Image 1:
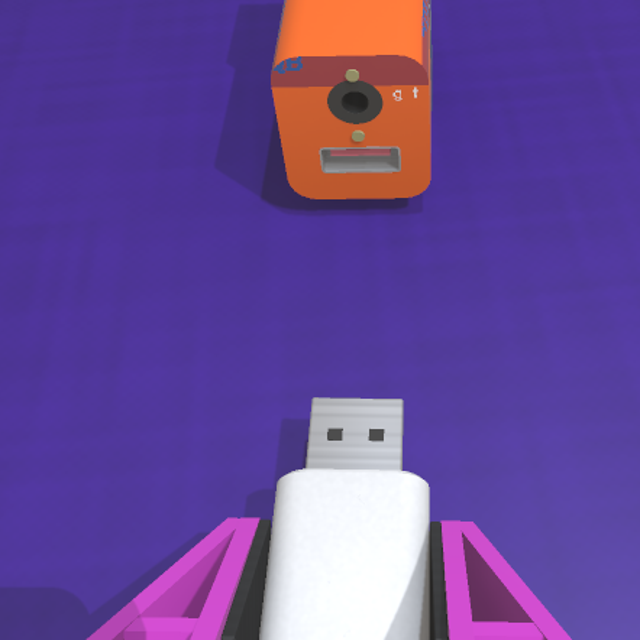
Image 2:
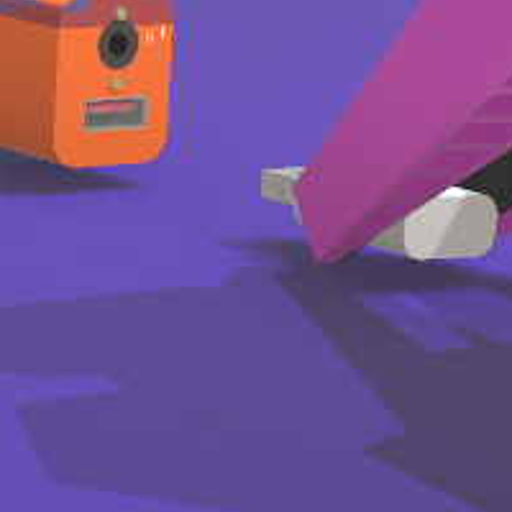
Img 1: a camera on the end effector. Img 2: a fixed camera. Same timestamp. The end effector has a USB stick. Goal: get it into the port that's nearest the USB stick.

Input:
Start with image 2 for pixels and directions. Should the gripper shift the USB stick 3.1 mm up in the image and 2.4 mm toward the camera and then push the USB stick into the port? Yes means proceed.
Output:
No. Twist the USB stick 3° counterclockwise, as seen from its rear end. Then make that move, and slide it straight in.
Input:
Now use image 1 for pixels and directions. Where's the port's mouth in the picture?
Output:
(360, 159)
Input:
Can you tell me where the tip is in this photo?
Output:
(358, 406)
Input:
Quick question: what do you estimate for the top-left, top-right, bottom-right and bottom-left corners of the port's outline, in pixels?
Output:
(321, 149), (398, 148), (399, 170), (324, 171)
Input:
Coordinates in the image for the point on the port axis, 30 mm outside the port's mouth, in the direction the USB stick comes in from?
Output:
(350, 303)
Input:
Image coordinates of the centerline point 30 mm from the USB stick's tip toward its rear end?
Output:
(345, 631)
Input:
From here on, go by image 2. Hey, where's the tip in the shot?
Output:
(289, 181)
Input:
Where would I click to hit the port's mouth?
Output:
(114, 113)
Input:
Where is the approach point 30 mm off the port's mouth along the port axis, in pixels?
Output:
(225, 143)
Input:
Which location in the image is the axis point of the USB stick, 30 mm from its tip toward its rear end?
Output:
(415, 216)
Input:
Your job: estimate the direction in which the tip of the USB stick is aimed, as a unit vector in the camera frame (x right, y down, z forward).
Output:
[-0.65, -0.20, 0.73]
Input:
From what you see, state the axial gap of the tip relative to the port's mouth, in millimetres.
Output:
44.9 mm
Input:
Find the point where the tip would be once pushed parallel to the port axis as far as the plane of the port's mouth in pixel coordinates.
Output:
(120, 134)
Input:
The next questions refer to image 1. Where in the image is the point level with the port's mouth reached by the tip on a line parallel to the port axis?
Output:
(371, 176)
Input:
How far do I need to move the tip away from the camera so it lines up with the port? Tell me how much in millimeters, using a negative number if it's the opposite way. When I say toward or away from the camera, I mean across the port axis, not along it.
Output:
-3.4
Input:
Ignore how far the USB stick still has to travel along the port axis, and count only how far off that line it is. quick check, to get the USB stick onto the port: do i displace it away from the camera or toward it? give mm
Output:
toward the camera, 3.4 mm
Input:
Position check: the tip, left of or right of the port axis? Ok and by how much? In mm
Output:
right, 1.9 mm
